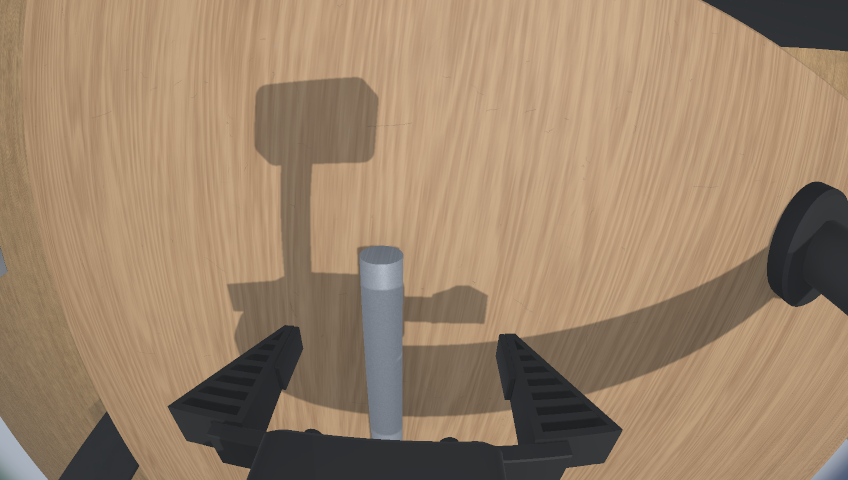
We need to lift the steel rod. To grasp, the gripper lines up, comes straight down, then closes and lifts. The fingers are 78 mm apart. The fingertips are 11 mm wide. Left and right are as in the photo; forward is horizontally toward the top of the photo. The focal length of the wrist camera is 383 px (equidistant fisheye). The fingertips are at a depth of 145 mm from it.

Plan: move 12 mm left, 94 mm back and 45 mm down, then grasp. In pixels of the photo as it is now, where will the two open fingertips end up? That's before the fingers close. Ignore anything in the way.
(328, 408) and (451, 415)

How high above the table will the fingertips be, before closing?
6 mm

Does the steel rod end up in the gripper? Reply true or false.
true
